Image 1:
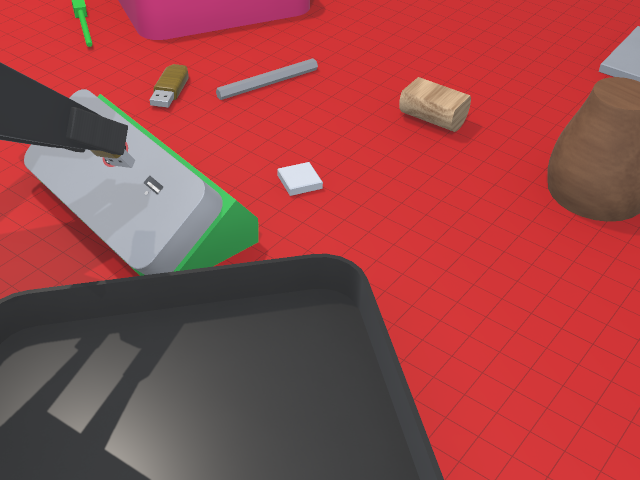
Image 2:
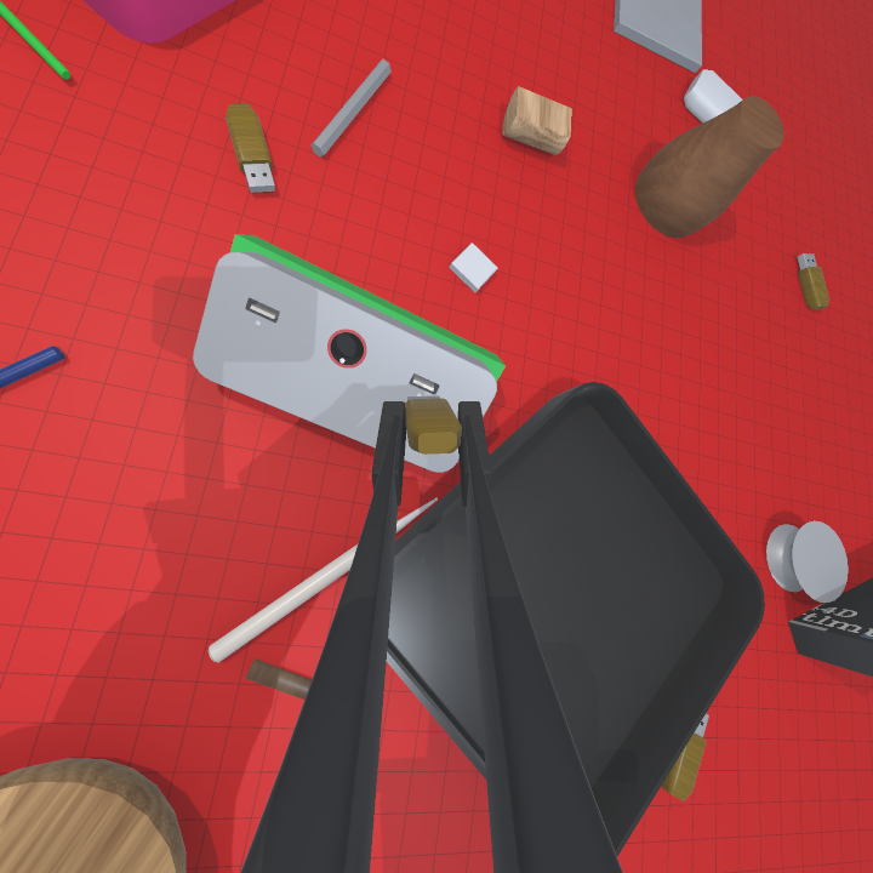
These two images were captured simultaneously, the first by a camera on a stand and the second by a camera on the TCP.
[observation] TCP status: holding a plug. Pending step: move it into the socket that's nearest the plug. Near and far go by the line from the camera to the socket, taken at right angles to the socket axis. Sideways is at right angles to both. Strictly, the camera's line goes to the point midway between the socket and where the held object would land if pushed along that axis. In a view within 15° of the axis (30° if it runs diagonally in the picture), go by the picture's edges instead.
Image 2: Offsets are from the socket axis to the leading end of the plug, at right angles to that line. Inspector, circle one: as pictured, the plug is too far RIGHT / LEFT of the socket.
Left
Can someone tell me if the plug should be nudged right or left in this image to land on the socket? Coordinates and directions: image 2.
It should be nudged right.
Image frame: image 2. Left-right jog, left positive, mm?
-0.8 mm
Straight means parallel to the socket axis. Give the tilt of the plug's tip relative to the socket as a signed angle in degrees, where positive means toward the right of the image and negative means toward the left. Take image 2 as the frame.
-4°
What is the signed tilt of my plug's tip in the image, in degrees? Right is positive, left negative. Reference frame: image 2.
-4°
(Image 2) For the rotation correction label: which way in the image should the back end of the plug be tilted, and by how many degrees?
Left, 4°
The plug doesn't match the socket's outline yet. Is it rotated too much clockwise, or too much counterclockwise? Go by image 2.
It's rotated too much counterclockwise.
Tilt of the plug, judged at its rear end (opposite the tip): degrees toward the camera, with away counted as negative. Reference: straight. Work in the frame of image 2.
4°
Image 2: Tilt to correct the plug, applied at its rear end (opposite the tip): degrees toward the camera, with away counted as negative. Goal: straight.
-4°
